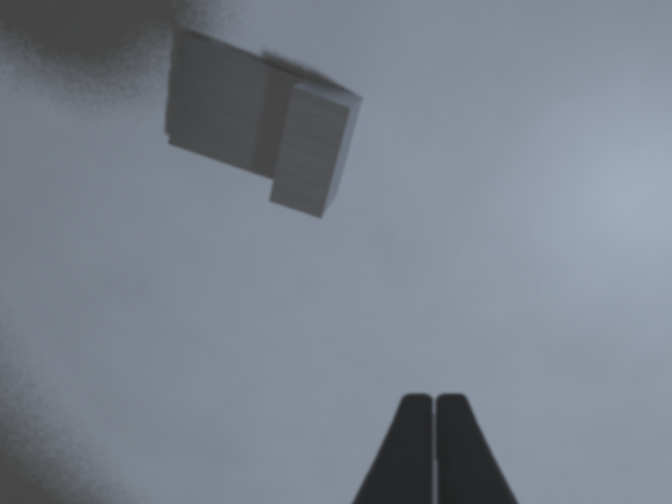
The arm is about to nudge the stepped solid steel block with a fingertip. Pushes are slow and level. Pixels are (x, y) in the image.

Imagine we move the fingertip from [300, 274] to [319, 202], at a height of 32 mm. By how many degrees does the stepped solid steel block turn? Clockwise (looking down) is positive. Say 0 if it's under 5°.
-11
